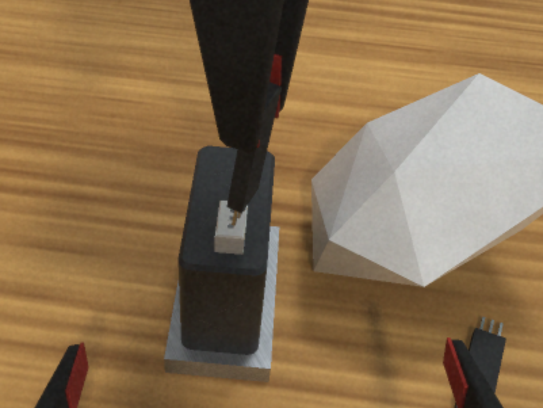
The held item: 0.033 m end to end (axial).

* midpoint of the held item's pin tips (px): [238, 217]
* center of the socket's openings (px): [231, 218]
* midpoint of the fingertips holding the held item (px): [252, 127]
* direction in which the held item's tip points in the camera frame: [-0.14, 0.66, 0.74]
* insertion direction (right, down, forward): [-0.04, 0.67, 0.74]
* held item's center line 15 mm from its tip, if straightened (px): [241, 166]
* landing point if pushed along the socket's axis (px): [237, 239]
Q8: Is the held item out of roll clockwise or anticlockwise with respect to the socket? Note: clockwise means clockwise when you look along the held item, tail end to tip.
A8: clockwise
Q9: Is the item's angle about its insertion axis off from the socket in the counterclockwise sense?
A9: No.
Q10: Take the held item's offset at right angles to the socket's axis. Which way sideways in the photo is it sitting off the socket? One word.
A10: right
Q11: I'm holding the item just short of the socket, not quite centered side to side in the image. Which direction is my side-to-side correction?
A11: Leftward.
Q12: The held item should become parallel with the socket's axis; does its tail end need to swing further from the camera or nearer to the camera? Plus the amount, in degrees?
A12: 0 degrees
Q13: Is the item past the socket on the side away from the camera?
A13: No
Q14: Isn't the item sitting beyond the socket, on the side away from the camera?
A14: No
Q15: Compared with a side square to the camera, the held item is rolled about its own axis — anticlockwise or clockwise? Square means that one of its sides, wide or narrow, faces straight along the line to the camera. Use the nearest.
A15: clockwise
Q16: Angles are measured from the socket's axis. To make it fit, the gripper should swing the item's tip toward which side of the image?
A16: Right
